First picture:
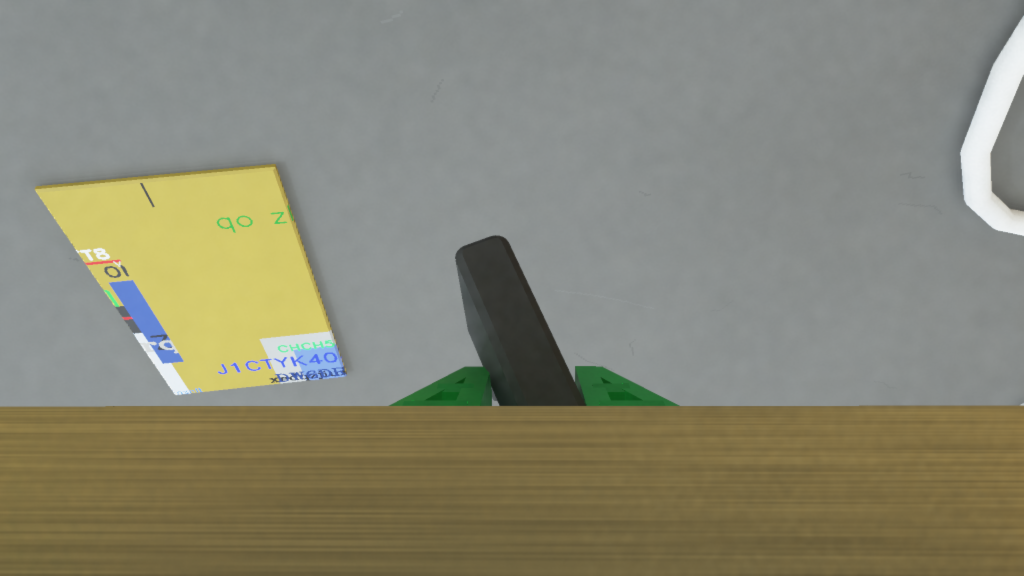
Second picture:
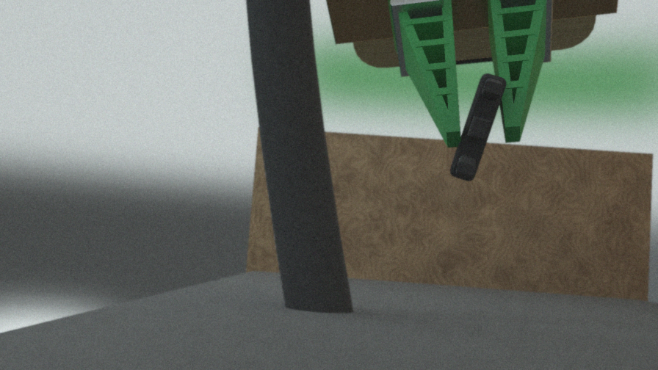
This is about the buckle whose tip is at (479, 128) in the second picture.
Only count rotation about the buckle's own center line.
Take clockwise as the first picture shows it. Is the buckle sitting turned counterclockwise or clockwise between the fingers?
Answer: Counterclockwise

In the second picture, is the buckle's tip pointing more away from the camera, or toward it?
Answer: Toward

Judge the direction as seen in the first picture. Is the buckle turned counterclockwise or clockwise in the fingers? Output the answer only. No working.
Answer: Counterclockwise
